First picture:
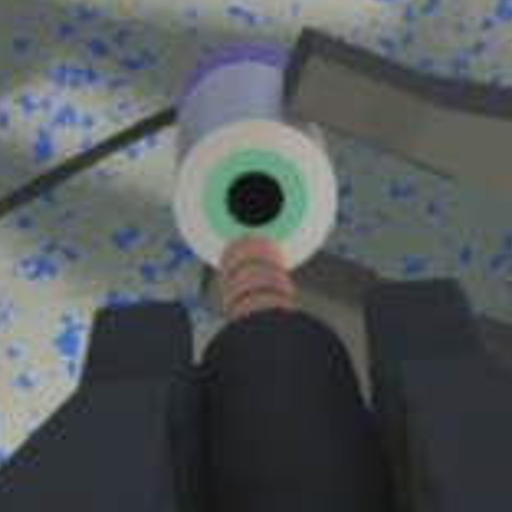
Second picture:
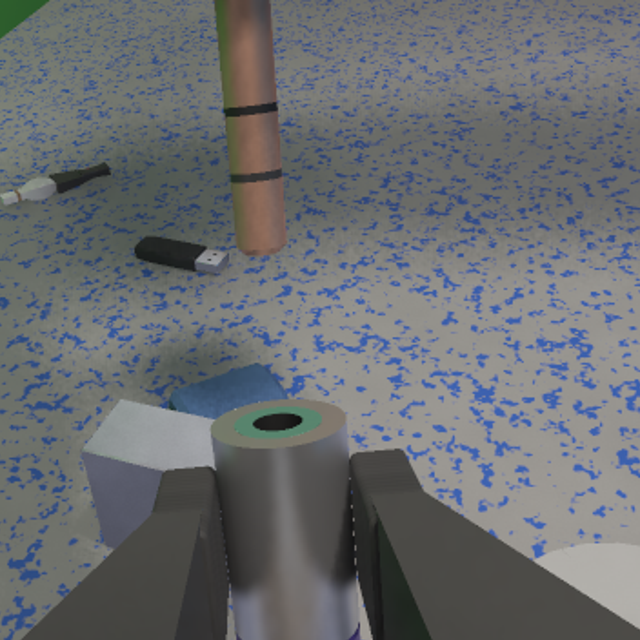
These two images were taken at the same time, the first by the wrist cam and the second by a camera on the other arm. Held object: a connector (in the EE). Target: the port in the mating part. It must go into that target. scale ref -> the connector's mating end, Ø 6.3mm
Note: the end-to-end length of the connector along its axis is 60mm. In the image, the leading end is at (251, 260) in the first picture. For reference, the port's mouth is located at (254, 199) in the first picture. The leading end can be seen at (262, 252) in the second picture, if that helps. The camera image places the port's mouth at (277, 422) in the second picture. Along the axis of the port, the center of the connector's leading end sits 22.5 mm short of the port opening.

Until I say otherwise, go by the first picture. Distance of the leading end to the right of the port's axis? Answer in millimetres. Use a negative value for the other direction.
-1.1
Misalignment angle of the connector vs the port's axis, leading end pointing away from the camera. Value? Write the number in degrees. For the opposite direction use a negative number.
0
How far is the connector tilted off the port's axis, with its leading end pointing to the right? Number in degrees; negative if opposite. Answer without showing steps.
-2
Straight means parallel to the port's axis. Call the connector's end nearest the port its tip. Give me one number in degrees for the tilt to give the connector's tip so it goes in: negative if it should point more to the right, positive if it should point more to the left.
-2°
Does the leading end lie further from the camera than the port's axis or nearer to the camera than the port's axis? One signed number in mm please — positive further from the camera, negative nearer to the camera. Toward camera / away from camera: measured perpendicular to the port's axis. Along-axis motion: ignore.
-0.7
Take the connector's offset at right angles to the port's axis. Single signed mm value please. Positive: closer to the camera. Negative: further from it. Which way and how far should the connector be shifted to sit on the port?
-0.7
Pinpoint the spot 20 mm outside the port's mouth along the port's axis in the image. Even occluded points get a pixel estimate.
(262, 257)
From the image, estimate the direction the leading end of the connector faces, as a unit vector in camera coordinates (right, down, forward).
[0.02, -0.30, 0.95]
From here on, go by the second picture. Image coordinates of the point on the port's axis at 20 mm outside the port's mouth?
(263, 273)
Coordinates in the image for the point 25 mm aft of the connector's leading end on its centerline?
(244, 35)
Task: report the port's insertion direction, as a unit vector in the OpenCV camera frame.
[0.13, 0.93, 0.36]
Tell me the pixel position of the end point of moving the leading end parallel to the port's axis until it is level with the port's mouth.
(277, 418)
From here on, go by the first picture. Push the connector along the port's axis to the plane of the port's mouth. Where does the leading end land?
(244, 194)
